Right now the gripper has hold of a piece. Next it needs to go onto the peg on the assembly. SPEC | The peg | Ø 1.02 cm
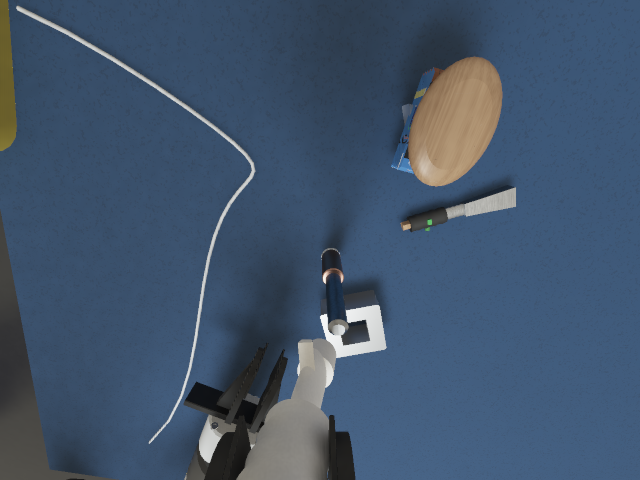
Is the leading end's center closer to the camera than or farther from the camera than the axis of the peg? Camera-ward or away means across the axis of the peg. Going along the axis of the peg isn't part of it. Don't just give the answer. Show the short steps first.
Leading end at [320, 353], peg at [338, 330]
Gap along the axis ≈ 7.6 mm
Pushed straight on, it lands at [320, 341]
Its miss has a component of 10.6 px farther from the camera
Scale that way ≈ 1.58 px/mm
Offset = 10.6 / 1.58 = 6.7 mm
So: farther
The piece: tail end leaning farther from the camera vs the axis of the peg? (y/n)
no
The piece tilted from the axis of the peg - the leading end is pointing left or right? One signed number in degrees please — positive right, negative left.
8
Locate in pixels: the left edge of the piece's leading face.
[304, 353]
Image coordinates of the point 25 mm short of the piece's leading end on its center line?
[310, 388]
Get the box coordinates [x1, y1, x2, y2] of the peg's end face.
[331, 324, 345, 335]
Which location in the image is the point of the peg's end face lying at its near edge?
[338, 324]
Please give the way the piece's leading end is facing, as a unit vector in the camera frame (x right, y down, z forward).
[0.15, -0.06, 0.99]
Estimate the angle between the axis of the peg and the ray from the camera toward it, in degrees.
43
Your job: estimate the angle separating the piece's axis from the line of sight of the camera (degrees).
29
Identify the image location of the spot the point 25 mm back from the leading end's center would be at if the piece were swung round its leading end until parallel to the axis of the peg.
[321, 406]
